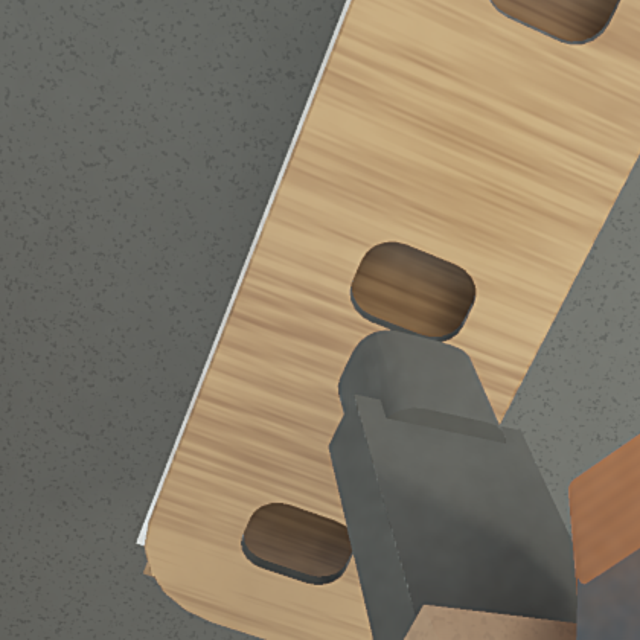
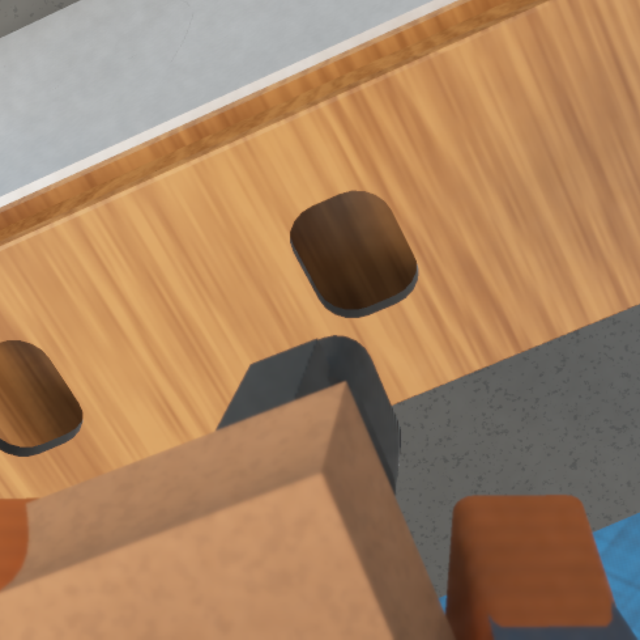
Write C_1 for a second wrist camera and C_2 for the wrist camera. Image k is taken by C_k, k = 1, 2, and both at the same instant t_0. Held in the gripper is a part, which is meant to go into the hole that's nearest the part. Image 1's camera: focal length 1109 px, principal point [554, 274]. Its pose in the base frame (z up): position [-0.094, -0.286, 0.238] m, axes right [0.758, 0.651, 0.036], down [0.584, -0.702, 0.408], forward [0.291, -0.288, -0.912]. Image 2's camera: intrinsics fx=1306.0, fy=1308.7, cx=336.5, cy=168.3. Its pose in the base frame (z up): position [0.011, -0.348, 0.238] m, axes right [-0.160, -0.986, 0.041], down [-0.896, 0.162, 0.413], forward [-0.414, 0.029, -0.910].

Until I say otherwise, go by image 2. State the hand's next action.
Tilt the part's tail end 6° right and 17° away from the camera, pivoting on its tip. Shift the part 4 mm right and 1 mm towards the camera. Then push it straight in.
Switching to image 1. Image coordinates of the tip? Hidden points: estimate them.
[405, 374]
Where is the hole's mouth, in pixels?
[413, 293]
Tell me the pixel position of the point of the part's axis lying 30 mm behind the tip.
[472, 567]
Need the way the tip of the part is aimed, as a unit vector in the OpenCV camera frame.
[-0.31, -0.51, 0.80]
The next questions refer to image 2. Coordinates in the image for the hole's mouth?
[354, 255]
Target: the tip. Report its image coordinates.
[335, 407]
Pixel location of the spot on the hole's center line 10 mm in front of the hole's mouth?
[359, 298]
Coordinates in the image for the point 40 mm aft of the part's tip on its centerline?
[285, 591]
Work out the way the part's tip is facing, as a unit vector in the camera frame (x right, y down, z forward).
[0.09, -0.14, 0.99]
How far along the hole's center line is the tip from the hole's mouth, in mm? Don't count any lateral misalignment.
29 mm
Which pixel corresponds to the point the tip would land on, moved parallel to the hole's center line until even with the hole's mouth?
[326, 268]
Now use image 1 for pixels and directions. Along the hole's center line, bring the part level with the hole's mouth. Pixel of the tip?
[423, 270]
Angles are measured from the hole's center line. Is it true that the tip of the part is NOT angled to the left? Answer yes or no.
no
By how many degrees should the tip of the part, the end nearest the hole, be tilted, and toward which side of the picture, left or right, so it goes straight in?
17° to the right
